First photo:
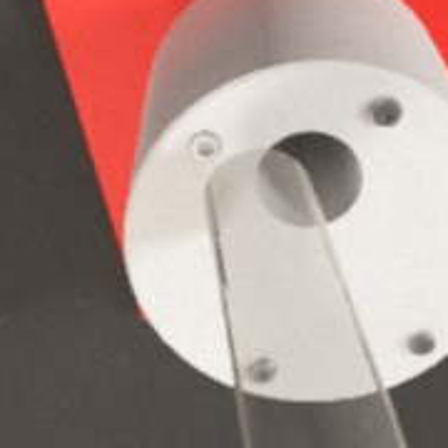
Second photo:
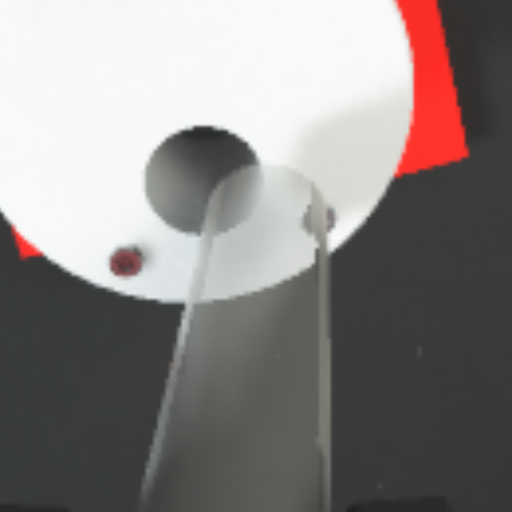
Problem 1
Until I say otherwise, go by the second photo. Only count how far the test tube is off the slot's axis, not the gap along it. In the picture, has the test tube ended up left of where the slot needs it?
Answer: No
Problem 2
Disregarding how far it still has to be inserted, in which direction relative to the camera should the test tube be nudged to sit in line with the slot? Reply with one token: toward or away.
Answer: toward
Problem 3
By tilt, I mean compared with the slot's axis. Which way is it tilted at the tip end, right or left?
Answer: right
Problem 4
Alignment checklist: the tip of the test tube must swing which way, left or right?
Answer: left
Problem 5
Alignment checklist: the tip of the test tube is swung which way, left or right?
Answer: right
